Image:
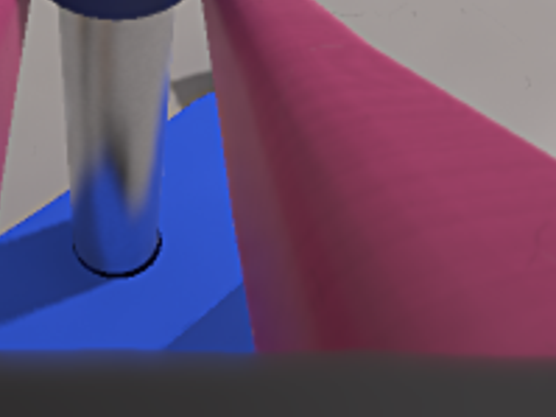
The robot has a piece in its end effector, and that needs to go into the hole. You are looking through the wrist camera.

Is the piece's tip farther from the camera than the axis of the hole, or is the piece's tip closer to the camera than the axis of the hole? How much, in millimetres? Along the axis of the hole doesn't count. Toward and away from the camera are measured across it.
0 mm

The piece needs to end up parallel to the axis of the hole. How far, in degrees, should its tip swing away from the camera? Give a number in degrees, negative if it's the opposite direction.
0

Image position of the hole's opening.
[117, 240]

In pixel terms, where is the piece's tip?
[115, 236]

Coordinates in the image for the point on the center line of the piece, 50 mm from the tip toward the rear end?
[116, 42]

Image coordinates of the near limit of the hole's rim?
[116, 278]

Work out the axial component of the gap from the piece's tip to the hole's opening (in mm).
1 mm

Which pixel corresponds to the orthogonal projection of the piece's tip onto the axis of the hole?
[117, 237]

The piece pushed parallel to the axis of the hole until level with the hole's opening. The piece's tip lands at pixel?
[115, 239]

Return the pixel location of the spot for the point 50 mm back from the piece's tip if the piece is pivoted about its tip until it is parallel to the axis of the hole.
[116, 42]

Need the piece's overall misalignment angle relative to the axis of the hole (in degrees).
0°
